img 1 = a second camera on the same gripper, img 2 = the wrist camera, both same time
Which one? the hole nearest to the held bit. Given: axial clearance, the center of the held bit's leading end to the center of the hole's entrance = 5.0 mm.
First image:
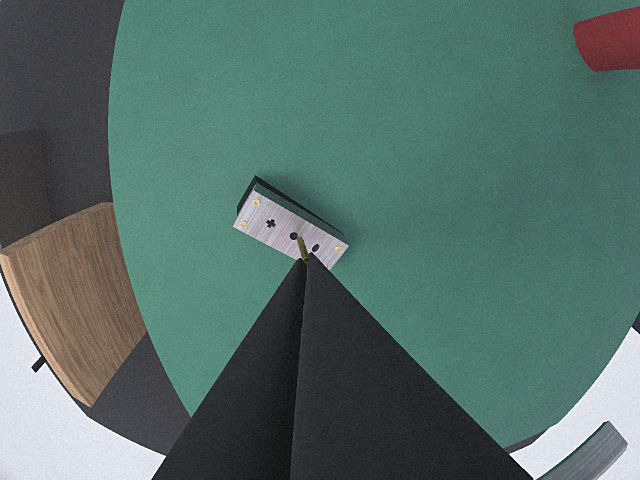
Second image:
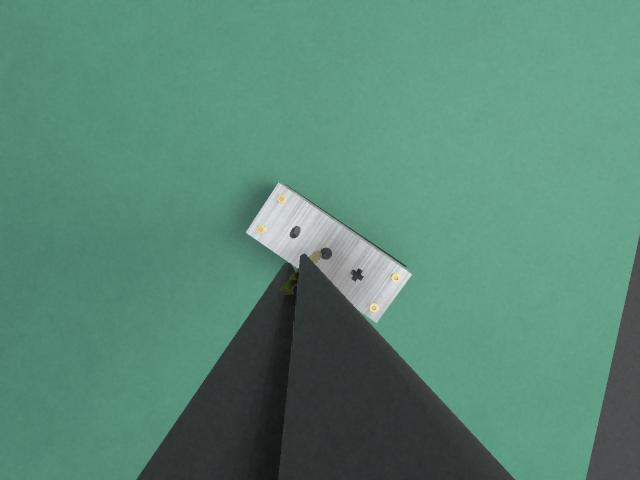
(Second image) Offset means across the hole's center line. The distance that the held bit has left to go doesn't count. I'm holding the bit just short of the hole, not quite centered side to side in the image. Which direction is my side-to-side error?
Leftward.

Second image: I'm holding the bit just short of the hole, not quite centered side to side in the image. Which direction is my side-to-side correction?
Rightward.

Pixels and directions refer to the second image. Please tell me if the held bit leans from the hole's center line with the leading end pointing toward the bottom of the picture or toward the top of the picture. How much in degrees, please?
up, 2 deg

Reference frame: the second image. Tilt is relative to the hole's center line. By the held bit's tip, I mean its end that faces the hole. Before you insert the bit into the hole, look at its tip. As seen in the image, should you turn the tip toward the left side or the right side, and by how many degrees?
The left side, 4 degrees

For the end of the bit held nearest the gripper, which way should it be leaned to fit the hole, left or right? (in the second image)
right
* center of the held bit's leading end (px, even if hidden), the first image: x=299, y=239
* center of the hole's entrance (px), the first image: x=293, y=236
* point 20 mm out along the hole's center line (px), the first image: x=295, y=251
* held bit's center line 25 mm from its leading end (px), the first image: x=305, y=258
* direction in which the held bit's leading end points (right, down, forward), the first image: [-0.20, -0.42, 0.88]
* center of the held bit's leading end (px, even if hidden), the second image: x=317, y=254
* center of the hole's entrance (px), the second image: x=326, y=253
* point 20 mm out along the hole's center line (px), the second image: x=323, y=260
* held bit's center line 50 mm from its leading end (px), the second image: x=294, y=281
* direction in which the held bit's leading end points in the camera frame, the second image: [0.15, -0.12, 0.98]
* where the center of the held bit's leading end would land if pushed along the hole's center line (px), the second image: x=318, y=253
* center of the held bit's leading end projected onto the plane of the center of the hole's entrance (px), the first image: x=299, y=236

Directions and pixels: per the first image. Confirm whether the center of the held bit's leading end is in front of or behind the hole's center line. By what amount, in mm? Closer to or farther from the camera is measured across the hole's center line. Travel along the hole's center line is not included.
0 mm

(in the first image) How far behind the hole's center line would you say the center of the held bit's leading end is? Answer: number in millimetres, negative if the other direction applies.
0
